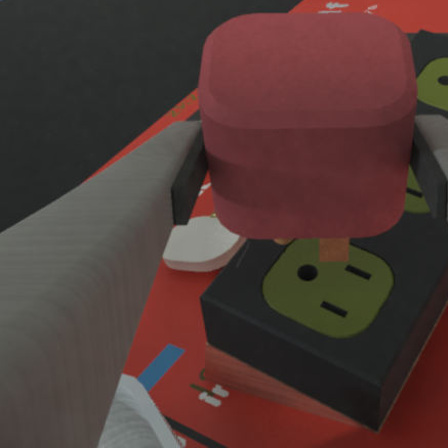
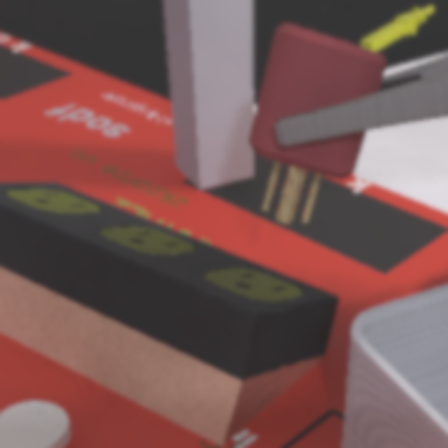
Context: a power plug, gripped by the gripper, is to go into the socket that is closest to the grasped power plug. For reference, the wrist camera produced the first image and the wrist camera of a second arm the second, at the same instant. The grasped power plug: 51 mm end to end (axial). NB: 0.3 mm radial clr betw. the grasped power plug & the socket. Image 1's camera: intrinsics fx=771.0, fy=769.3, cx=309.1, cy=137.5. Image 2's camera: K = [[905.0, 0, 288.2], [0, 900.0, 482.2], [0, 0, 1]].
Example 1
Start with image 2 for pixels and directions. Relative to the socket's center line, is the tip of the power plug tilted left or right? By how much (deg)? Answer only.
3 deg left
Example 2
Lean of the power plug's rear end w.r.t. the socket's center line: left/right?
right
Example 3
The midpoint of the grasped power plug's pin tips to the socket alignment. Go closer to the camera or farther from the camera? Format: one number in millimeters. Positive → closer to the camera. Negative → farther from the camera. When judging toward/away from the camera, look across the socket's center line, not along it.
-4.3
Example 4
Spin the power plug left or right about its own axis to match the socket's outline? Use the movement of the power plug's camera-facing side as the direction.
left
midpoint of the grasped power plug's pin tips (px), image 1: (309, 236)
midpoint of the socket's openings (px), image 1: (328, 282)
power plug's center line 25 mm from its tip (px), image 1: (308, 160)
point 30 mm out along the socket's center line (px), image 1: (328, 198)
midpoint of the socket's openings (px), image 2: (254, 283)
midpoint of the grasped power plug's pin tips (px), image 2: (284, 218)
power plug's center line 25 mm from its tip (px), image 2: (307, 134)
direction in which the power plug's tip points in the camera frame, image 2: [-0.27, 0.85, 0.44]
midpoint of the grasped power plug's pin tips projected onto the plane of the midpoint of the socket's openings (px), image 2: (267, 290)
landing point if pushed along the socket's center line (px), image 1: (311, 298)
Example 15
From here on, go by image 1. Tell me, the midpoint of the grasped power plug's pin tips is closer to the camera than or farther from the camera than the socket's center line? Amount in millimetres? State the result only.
4.8 mm closer
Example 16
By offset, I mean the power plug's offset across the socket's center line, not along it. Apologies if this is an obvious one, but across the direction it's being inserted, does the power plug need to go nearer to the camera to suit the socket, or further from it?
further
